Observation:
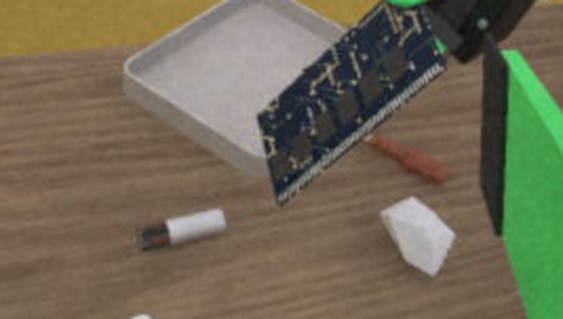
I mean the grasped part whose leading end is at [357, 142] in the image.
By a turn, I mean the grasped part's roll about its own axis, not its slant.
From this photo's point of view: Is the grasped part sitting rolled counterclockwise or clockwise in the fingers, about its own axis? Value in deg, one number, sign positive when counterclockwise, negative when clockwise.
-18

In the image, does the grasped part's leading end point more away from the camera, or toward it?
toward

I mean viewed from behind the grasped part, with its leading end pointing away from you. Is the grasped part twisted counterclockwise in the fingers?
yes
